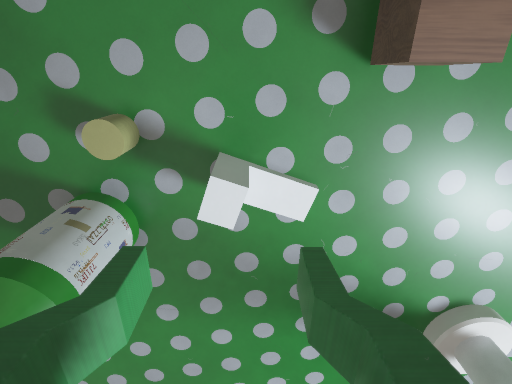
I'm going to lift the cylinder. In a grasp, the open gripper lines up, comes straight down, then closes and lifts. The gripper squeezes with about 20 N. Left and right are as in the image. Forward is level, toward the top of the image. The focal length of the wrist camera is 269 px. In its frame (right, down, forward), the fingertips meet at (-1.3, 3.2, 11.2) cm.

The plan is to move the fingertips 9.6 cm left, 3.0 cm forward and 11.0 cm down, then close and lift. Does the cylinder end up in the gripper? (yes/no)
yes

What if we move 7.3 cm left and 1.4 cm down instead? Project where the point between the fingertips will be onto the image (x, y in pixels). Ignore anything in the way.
(67, 251)

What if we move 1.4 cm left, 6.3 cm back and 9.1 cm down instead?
(220, 256)

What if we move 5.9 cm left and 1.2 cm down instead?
(96, 252)

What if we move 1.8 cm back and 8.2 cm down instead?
(235, 214)

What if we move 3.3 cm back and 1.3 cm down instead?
(229, 303)

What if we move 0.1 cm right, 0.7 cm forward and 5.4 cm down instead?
(233, 197)

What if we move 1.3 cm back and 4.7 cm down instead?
(232, 234)

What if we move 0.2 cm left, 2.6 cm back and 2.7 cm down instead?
(227, 274)
